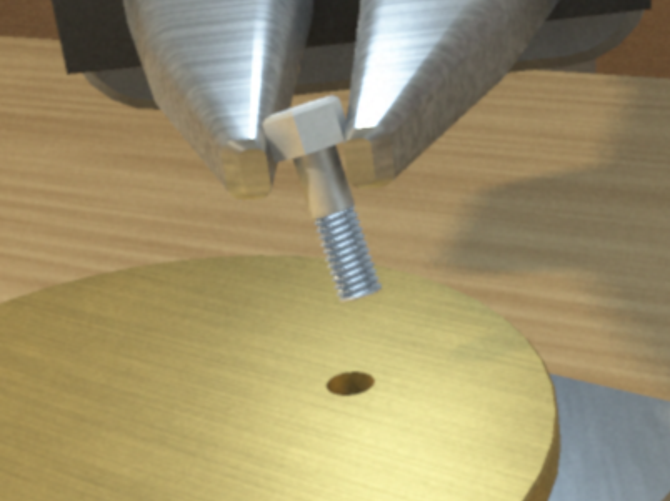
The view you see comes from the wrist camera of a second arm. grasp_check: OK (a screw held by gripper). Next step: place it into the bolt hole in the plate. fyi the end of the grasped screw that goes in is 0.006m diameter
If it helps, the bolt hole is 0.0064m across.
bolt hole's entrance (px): (350, 383)
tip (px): (360, 295)
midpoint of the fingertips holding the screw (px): (306, 167)
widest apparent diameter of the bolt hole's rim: 49 px
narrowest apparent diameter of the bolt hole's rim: 24 px
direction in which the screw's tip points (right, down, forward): [0.32, 0.94, 0.09]
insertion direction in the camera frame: [0.16, 0.90, 0.41]
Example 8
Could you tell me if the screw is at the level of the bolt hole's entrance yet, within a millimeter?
no
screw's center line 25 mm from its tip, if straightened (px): (336, 114)
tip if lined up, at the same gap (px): (339, 304)
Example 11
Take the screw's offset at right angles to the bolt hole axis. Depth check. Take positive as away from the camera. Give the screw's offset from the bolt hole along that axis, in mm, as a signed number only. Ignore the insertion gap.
+2
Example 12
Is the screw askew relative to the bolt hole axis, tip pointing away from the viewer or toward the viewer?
toward
